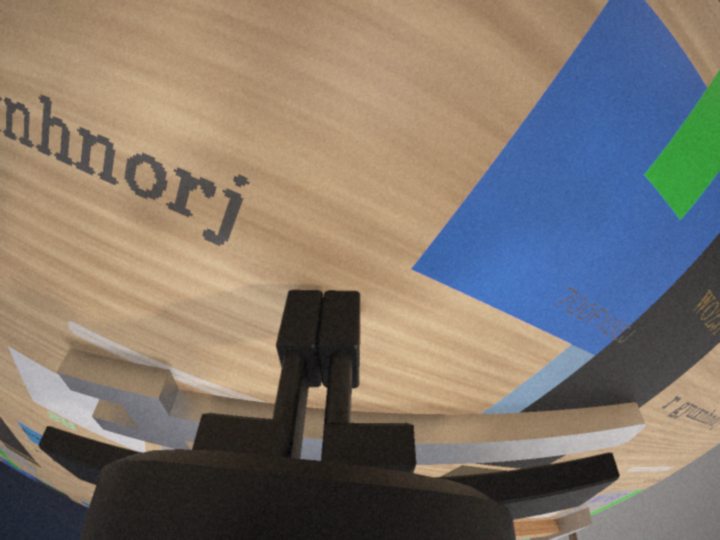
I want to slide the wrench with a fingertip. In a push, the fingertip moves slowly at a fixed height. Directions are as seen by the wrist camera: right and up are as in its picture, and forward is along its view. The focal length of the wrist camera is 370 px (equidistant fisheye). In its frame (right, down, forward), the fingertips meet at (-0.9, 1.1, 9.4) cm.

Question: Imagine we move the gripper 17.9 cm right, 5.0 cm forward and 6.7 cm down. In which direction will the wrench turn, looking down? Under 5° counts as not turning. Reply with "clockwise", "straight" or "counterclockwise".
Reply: straight

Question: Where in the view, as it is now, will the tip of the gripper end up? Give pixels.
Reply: (668, 411)
